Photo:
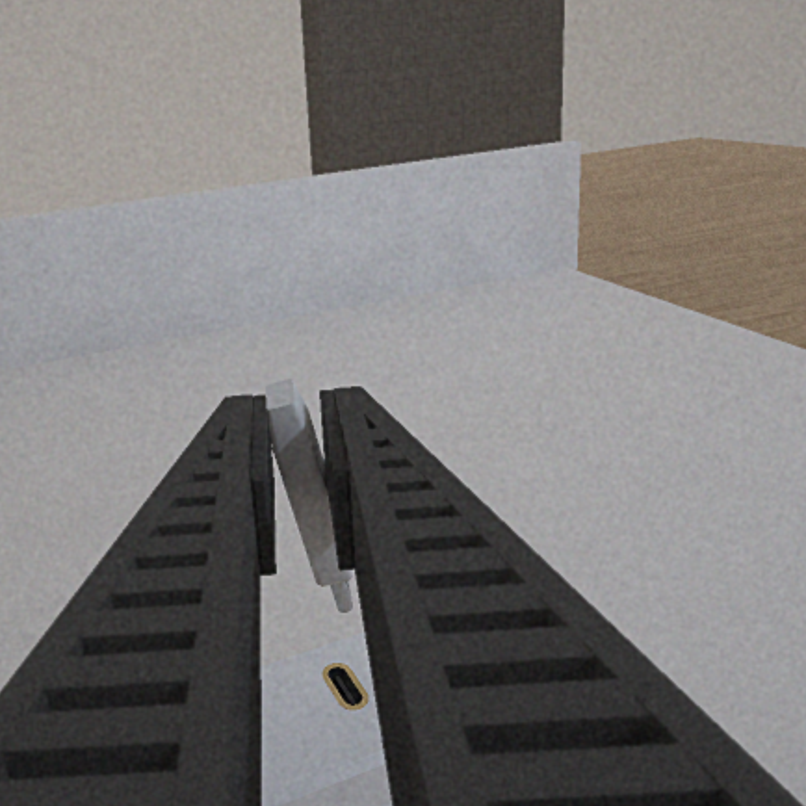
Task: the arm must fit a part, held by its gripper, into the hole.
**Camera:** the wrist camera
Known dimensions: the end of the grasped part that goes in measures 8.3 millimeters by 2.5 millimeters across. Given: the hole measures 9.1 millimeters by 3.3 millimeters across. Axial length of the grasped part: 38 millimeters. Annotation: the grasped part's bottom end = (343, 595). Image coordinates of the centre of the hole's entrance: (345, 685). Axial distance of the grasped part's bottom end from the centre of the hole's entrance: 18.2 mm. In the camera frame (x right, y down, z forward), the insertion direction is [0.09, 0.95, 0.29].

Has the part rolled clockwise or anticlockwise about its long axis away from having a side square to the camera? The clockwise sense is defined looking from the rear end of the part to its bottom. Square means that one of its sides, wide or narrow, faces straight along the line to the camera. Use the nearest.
clockwise
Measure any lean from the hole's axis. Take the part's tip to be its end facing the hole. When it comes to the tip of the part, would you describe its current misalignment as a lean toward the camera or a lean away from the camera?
Away
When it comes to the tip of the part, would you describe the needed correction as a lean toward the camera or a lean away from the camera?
Toward
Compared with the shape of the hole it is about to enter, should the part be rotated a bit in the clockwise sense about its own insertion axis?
No
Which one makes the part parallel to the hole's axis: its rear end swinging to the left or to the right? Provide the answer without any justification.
right
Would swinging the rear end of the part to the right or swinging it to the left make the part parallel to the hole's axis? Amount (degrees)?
11° right
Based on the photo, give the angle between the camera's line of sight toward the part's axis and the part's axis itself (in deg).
50
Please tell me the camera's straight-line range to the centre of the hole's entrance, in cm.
15.1 cm
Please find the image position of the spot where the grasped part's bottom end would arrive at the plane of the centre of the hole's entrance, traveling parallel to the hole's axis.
(349, 687)
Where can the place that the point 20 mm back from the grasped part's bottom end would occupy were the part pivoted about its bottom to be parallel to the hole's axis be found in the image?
(336, 485)
